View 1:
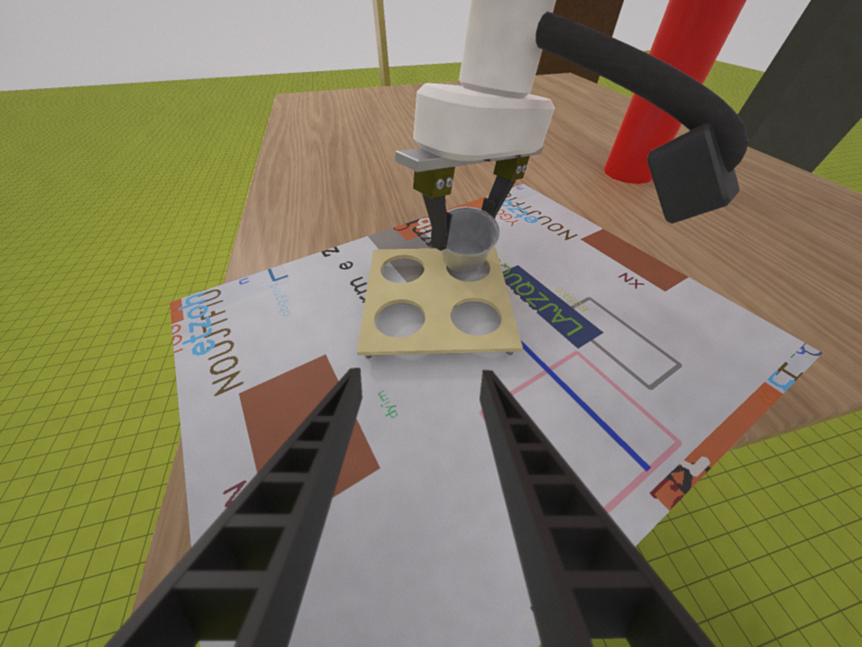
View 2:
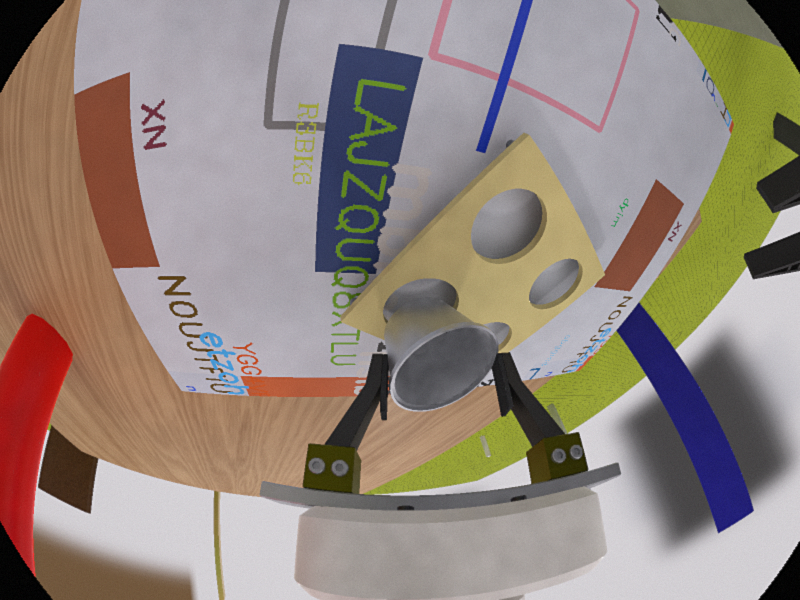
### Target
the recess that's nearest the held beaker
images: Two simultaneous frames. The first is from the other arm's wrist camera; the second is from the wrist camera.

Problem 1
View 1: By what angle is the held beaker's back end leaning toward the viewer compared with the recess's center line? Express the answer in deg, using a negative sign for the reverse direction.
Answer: 13
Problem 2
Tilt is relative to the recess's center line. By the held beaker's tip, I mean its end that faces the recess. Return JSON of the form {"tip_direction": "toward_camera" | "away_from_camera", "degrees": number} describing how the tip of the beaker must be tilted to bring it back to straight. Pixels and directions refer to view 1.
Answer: {"tip_direction": "toward_camera", "degrees": 13}
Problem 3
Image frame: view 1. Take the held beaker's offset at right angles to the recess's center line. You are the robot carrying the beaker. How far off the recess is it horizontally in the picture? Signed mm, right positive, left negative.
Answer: -5 mm
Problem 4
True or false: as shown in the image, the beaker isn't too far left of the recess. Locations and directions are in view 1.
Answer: False
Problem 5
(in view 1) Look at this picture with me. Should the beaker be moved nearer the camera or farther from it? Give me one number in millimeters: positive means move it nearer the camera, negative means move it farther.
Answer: +7 mm
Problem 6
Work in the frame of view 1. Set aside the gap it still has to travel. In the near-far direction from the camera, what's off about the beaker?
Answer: It's too far from the camera.
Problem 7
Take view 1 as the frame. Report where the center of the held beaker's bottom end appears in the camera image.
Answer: (463, 256)
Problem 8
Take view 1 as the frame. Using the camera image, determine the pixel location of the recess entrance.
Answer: (468, 266)
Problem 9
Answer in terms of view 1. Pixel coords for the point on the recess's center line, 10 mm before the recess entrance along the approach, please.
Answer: (469, 257)
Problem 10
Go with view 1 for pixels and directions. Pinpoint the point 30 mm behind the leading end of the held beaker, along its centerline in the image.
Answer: (466, 231)
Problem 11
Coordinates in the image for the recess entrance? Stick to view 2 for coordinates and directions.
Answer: (421, 308)
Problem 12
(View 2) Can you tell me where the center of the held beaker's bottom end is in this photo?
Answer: (419, 328)
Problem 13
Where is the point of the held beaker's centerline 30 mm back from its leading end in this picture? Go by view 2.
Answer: (445, 370)
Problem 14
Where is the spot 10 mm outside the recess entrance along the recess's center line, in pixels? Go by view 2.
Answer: (426, 323)
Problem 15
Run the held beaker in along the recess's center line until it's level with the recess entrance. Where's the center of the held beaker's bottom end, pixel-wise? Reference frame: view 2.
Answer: (416, 320)
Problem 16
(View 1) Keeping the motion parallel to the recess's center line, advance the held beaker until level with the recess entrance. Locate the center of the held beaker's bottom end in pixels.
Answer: (463, 261)
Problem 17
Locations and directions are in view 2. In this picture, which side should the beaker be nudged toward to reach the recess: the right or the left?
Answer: It should be nudged toward the right.
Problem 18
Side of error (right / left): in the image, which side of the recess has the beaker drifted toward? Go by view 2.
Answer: Left
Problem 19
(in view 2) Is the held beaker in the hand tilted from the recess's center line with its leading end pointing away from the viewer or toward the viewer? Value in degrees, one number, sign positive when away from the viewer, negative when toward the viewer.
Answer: 6
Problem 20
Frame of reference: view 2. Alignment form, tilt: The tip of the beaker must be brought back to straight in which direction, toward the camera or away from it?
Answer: The tip must be brought back 6° toward the camera.
